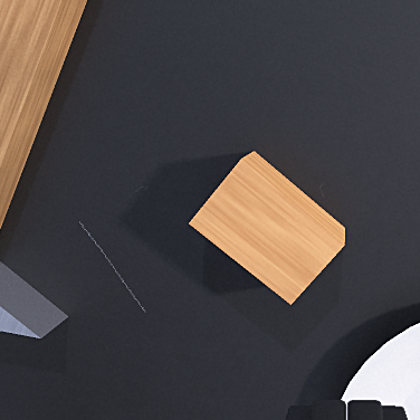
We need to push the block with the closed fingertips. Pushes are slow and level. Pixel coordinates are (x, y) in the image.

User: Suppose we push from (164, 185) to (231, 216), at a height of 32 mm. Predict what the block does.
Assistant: It slides along with almost no turn.

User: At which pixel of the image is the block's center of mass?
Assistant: (272, 225)

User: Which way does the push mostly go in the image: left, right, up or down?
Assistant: right
